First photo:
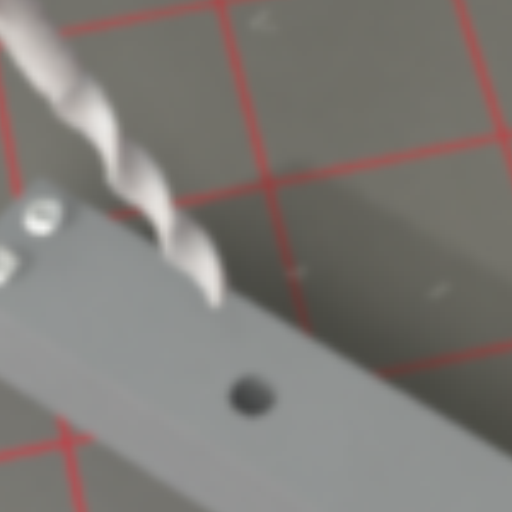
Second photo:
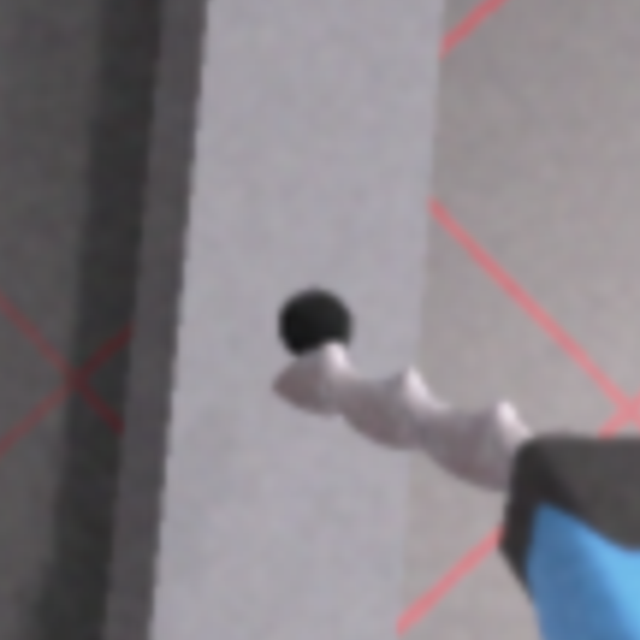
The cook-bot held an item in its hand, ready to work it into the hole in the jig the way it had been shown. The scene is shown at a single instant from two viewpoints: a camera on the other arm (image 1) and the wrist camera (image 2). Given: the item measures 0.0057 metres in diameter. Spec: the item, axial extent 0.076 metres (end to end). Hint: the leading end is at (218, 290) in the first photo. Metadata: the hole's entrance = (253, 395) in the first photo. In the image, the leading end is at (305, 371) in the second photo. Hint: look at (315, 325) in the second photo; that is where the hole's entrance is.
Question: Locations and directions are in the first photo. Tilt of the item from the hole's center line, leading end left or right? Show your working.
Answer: Leading end at (218, 290)
50 mm back along its center line: (26, 30)
If it were straight, that would be at (175, 35)
The difference has a component of 148.1 px left
At about 9.2 px/mm, that's 148.1 / 9.2 = 16.1 mm
Its tail end leans asin(16.1 / 50) = 19° that way, so its leading end points right
Answer: Right

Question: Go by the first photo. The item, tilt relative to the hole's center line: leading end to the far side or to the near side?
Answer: Near side

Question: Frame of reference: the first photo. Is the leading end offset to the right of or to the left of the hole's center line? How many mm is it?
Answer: Left, 2.3 mm

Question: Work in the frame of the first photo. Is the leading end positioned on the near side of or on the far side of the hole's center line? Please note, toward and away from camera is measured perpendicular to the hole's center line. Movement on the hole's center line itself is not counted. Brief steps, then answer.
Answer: The first photo: leading end at (218, 290), hole at (253, 395)
The second photo: leading end at (305, 371), hole at (315, 325)
Let g be the gap along the axis, d the offset away from the first photo's camera, and s the offset to the right in the first photo
s ≈ -2.3 mm
In the first photo it looks 14.0 mm out along the axis: 0.52 g + 0.86 d + 0.01 s = 14.0
In the second photo it looks -2.8 mm out along the axis: 0.34 g - 0.94 d - 0.01 s = -2.8
Solving: g = 13.8 mm, d = 8.0 mm
Answer: Far side
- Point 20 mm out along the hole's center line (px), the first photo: (240, 312)
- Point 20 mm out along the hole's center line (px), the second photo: (387, 269)
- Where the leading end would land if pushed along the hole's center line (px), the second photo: (261, 403)
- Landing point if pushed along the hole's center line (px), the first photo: (228, 347)
